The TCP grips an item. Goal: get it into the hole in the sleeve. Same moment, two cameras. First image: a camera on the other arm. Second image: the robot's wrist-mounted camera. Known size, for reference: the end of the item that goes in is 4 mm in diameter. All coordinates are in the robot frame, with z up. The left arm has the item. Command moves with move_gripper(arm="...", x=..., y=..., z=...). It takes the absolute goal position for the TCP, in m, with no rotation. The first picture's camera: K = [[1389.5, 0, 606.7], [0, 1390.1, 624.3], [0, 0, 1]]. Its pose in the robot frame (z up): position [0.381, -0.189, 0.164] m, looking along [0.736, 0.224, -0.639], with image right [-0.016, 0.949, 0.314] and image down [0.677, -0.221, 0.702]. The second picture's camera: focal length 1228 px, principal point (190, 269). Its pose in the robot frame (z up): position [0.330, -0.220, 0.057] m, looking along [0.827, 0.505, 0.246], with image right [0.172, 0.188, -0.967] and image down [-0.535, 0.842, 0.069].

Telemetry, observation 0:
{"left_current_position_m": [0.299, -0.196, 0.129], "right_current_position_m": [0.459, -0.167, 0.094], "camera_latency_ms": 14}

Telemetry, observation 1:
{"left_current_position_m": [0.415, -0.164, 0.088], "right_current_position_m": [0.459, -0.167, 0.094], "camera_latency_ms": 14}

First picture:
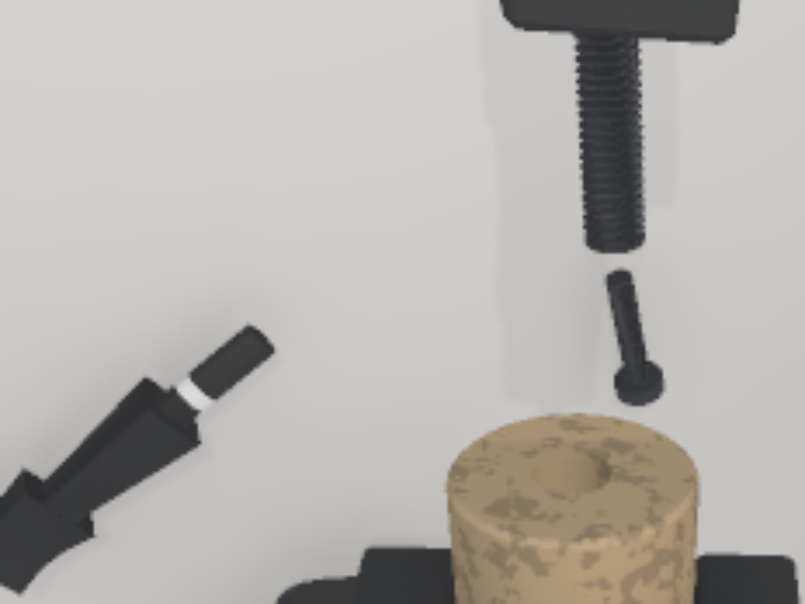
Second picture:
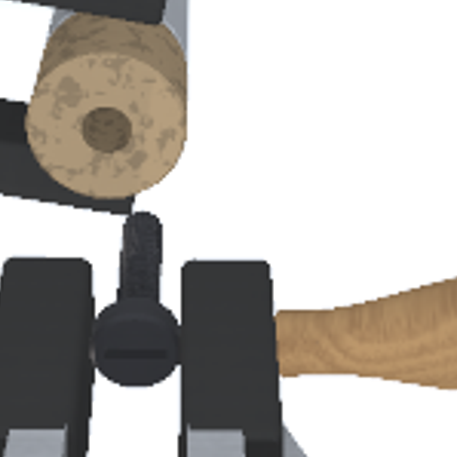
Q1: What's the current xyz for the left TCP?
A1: [0.415, -0.164, 0.088]

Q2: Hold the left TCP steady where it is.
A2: move_gripper(arm="left", x=0.415, y=-0.164, z=0.088)

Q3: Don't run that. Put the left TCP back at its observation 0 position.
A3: move_gripper(arm="left", x=0.299, y=-0.196, z=0.129)

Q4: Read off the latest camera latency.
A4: 14 ms
